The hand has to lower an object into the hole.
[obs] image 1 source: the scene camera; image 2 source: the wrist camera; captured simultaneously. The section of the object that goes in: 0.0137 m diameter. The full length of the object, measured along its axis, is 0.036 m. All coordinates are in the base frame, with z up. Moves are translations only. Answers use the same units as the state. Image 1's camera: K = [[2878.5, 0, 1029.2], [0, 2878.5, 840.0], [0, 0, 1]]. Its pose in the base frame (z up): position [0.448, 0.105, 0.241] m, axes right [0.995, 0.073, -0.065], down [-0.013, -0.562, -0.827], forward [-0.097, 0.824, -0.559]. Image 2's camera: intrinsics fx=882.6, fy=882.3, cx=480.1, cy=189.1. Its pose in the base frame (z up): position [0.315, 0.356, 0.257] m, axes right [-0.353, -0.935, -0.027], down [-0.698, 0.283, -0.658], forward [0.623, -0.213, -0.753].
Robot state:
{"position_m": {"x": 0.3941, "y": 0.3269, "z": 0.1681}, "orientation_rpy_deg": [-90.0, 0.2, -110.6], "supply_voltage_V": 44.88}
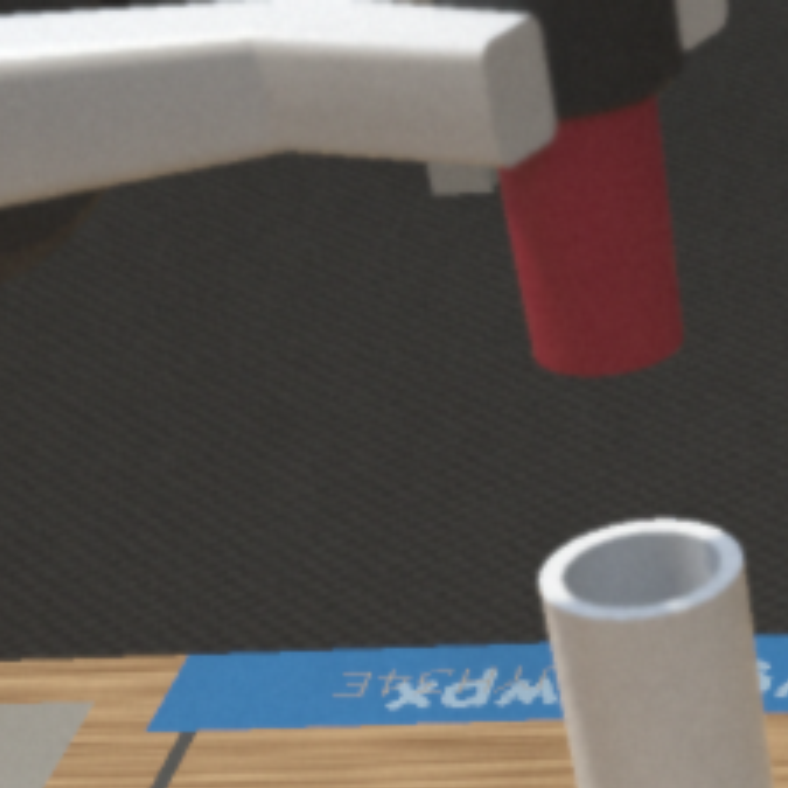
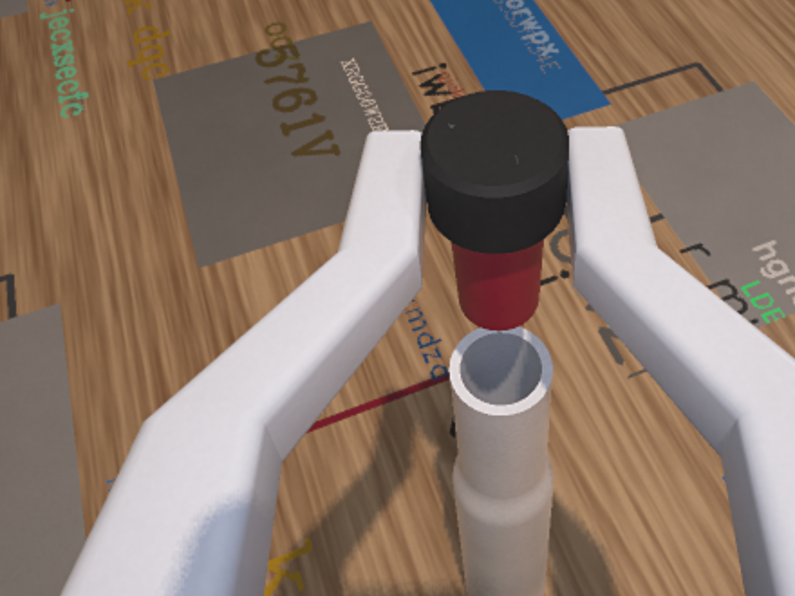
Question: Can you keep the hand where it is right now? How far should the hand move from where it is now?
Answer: {"x": 0.0000, "y": 0.0000, "z": 0.0000}
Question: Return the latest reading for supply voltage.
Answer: 44.88 V
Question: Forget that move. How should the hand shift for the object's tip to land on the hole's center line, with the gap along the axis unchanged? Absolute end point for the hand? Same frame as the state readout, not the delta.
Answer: {"x": 0.3938, "y": 0.3269, "z": 0.1681}
